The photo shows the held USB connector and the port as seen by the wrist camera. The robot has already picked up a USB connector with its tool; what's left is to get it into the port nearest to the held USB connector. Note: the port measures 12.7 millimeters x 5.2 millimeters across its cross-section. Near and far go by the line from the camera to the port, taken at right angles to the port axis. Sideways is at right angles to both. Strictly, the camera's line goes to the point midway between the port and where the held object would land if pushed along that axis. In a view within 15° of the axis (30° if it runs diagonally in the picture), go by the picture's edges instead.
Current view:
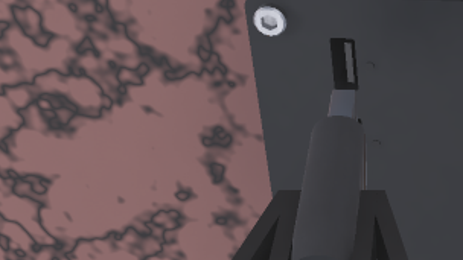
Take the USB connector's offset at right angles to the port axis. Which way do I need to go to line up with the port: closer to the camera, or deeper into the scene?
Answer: Deeper into the scene.
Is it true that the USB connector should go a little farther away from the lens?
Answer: Yes
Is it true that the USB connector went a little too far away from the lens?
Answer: No
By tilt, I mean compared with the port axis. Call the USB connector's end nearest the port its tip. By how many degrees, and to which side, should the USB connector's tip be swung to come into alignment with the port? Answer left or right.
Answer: 8 degrees, right
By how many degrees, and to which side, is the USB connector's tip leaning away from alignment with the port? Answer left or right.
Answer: 8 degrees, left
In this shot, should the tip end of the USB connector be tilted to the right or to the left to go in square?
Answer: It should be tilted to the right.
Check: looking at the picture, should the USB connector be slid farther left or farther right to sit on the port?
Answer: Farther left
